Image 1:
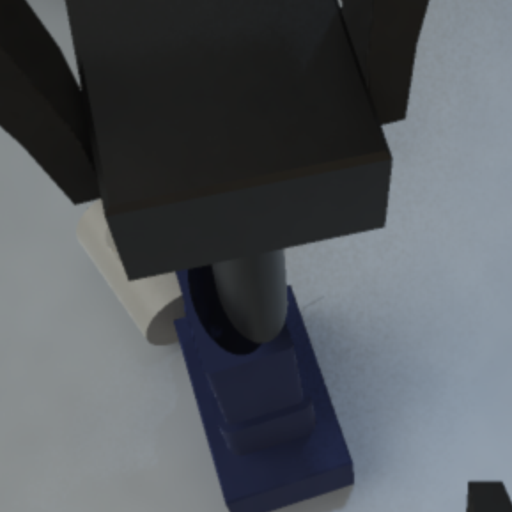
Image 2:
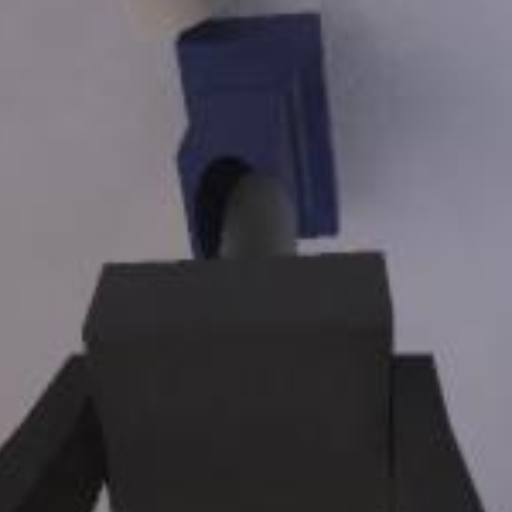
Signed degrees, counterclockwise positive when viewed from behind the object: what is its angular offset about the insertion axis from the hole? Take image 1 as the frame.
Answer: -4
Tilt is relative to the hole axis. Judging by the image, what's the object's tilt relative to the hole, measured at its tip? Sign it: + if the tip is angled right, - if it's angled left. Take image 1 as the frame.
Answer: -3°
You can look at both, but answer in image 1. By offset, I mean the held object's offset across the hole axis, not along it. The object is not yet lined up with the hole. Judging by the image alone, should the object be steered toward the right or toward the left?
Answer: Toward the left
